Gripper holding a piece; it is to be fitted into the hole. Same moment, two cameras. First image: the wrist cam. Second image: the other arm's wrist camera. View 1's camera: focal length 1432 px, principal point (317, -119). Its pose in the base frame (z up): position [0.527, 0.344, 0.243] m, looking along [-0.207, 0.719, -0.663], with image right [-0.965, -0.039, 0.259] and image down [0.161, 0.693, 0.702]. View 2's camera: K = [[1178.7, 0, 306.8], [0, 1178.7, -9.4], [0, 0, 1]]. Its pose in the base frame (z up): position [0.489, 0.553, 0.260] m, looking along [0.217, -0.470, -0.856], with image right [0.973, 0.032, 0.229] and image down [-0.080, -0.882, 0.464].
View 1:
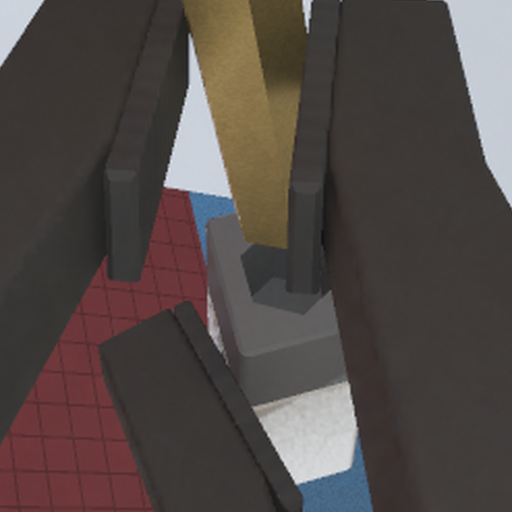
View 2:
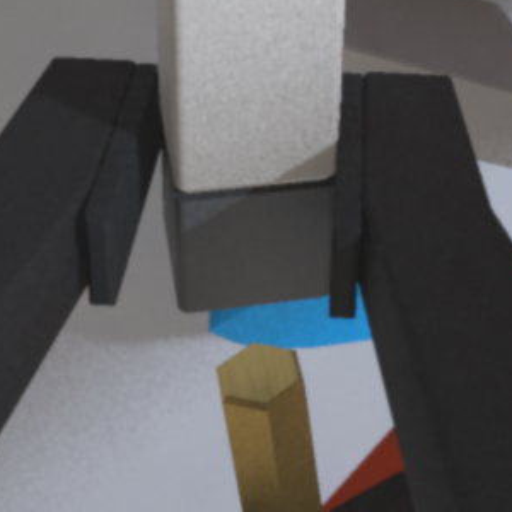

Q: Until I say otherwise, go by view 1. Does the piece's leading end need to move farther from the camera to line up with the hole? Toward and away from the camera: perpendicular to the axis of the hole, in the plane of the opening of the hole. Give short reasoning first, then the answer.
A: View 1: tip at (282, 207), hole at (289, 268)
View 2: tip at (259, 371), hole at (243, 253)
Let g be the gap along the axis, d the offset away from view 1's camera, and s the offset to the right in view 1
s ≈ -1.0 mm
In view 1 it looks 5.4 mm out along the axis: 0.46 g + 0.89 d + 0.01 s = 5.4
In view 2 it looks 11.8 mm out along the axis: 0.77 g - 0.56 d + 0.3 s = 11.8
Solving: g = 14.6 mm, d = -1.5 mm
Final answer: yes
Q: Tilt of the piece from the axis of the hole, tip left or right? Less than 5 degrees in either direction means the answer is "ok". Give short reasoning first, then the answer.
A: Tip at (282, 207)
30 mm back along its center line: (246, 28)
If it were straight, that would be at (293, 13)
The difference has a component of 45.4 px left
At about 12.8 px/mm, that's 45.4 / 12.8 = 3.5 mm
Its rear end leans asin(3.5 / 30) = 7° that way, so its tip points right
Final answer: right
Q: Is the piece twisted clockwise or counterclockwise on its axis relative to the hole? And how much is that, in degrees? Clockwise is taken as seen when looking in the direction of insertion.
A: 1 degree counterclockwise
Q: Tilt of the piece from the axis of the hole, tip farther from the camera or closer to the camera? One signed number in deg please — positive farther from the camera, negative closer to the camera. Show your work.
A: If it were straight, the piece would be seen about 30° from end-on
It's seen about 28° from end-on
Its rear end leans 30 - 28 = 2° closer to the camera, so its tip points farther from the camera
Final answer: 2
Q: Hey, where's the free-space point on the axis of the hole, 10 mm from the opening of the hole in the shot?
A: (292, 219)
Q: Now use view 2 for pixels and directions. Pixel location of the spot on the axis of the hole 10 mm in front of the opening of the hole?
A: (243, 332)
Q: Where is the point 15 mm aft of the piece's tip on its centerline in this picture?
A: (275, 473)
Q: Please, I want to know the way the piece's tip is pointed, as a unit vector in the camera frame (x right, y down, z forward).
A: [-0.10, -0.88, -0.46]
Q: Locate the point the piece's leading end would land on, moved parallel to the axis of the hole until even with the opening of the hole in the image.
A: (260, 258)
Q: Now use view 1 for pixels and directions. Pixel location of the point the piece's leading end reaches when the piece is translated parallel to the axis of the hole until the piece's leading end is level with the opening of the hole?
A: (278, 280)
